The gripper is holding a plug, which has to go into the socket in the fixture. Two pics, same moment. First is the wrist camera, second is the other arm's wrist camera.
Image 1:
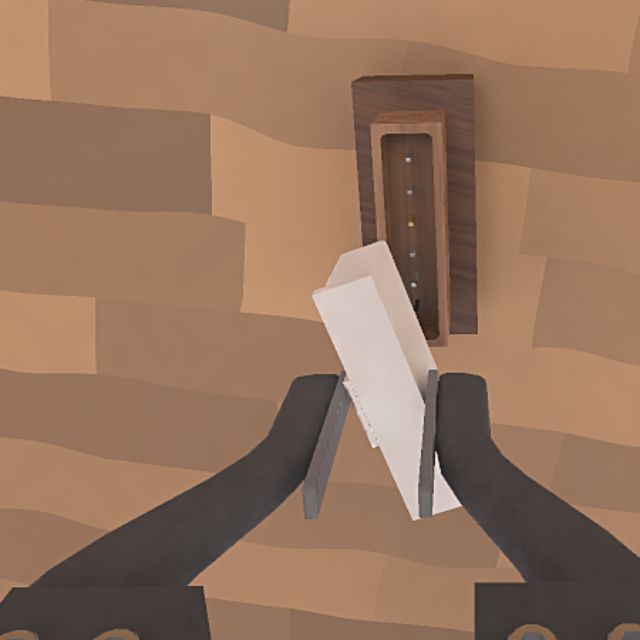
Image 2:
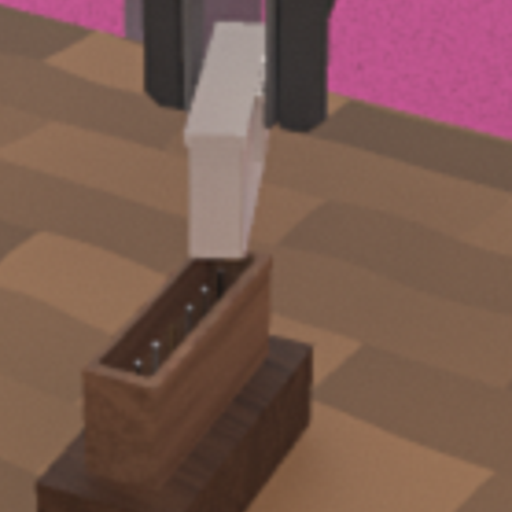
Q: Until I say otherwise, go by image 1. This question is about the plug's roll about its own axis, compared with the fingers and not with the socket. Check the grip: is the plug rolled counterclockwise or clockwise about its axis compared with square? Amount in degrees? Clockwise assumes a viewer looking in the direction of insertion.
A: 19 degrees counterclockwise
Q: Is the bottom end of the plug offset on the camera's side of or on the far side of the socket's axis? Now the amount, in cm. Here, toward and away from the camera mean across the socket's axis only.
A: 1.55 cm to the far side
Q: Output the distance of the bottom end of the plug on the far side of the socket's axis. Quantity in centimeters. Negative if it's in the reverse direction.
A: 1.55
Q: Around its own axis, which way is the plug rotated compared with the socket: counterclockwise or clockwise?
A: Counterclockwise
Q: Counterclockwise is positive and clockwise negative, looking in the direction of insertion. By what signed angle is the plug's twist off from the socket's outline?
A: +18°
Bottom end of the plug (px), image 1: x=403, y=346
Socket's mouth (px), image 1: x=411, y=241
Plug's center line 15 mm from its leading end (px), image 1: x=396, y=386
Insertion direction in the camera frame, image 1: [0.00, -0.33, 0.94]
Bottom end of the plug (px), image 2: x=230, y=198
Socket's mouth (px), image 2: x=180, y=308
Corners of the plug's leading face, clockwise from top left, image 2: x=217, y=142, x=268, y=144, x=244, y=260, x=188, y=258
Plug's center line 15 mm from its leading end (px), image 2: x=230, y=111
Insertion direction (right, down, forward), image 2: [0.04, 0.80, 0.60]
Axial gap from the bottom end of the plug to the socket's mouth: 1.20 cm
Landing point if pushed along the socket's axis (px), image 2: x=229, y=263
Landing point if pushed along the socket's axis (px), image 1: x=408, y=320
